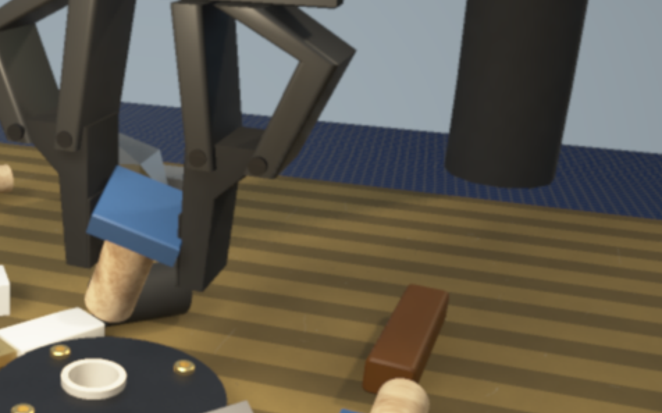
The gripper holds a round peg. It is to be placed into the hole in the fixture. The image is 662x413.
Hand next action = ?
Swing the round peg's top 14° left and 22° farther from the camera, pivoting on its tip. Shift the round peg 0.41 cm left and 0.98 cm closer to the camera. Then push it straight in.
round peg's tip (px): (109, 303)
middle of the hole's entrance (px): (93, 374)
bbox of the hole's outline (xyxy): [68, 362, 119, 388]
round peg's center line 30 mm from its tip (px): (137, 230)
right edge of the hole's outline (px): (119, 375)
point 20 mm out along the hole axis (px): (94, 312)
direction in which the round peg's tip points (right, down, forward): [-0.28, 0.72, 0.64]

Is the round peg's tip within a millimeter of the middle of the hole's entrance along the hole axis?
no
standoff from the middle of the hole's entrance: 1.84 cm
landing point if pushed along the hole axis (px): (107, 358)
